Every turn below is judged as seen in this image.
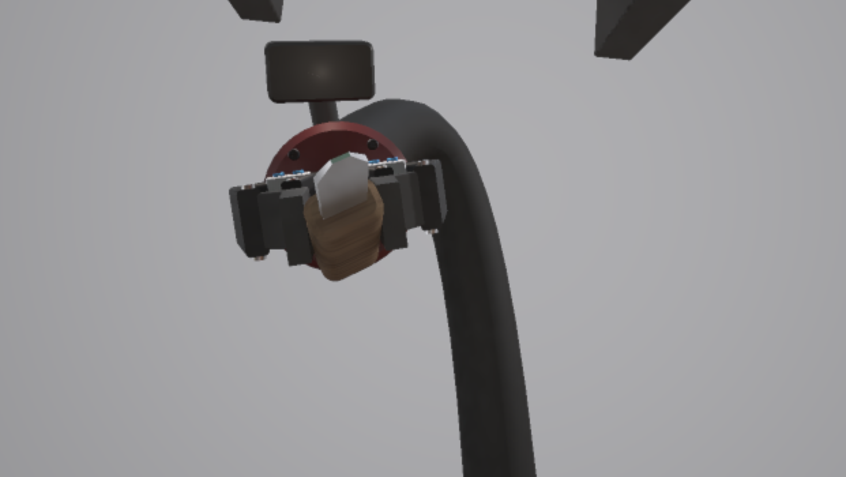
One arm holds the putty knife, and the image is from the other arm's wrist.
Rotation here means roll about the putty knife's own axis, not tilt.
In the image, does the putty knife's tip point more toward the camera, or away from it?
toward

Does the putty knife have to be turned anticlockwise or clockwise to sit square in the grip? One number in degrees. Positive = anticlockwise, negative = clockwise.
-17
